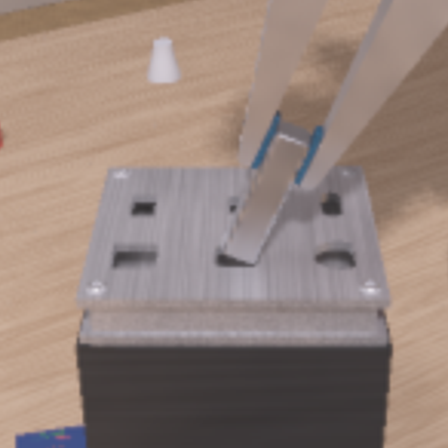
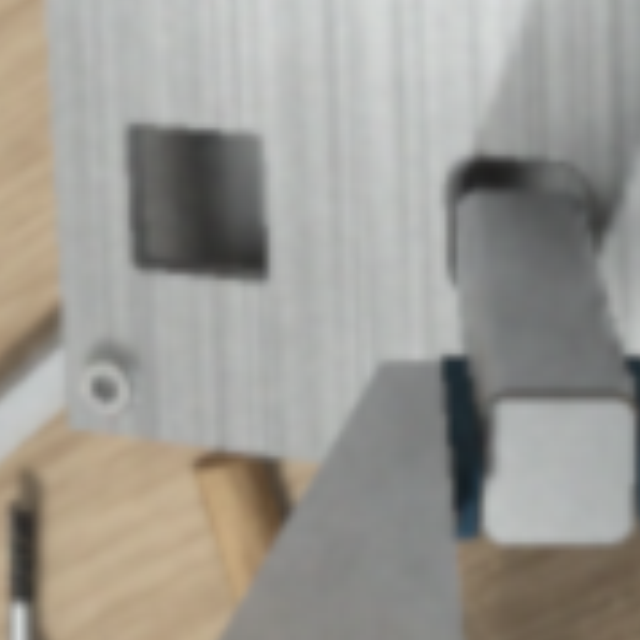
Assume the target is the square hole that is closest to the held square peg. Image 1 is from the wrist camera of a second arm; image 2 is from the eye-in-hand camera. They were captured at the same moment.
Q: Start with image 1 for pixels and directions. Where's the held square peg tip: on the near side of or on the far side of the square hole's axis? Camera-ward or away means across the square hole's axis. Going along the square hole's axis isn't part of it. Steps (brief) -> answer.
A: Image 1: leading end at (238, 250), square hole at (236, 255)
Image 2: leading end at (520, 250), square hole at (519, 233)
Let g be the gap along the axis, d the offset away from image 1's camera, and s the offset to the right in image 1
s ≈ 0.7 mm
In image 1 it looks 1.4 mm out along the axis: 0.84 g + 0.54 d = 1.4
In image 2 it looks 1.0 mm out along the axis: 0.45 g - 0.65 d - 0.61 s = 1.0
Solving: g = 2.1 mm, d = -0.7 mm
=> near side
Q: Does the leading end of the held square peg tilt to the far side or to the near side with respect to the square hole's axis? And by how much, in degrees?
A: 0°
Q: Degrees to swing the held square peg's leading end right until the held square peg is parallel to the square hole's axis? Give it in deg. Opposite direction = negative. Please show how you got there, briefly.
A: Leading end at (238, 250)
30 mm back along its center line: (275, 171)
If it were straight, that would be at (237, 165)
The difference has a component of 37.3 px right
At about 3.35 px/mm, that's 37.3 / 3.35 = 11.1 mm
Its back end leans asin(11.1 / 30) = 22° that way, so its leading end points left
=> 22
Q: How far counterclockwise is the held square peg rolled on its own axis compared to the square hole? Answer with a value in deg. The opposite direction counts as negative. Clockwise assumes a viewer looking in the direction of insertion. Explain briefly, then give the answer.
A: Across its leading end, its midline runs from (223, 245) to (253, 256)
Matched to the square hole, that would run from (223, 245) to (253, 255)
So it's rolled about 2° clockwise
=> -2
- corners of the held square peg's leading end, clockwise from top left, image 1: (224, 236), (254, 247), (253, 264), (222, 253)
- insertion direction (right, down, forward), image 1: [0.03, 0.86, 0.51]
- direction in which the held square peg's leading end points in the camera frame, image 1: [-0.35, 0.80, 0.49]
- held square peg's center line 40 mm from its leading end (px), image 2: (554, 445)
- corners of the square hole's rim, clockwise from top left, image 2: (449, 158), (587, 169), (590, 310), (454, 295)
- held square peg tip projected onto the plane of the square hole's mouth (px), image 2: (527, 242)
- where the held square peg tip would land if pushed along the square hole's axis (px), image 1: (238, 256)
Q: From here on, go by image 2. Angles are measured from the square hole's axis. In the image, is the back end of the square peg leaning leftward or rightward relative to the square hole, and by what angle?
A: Rightward, 22°
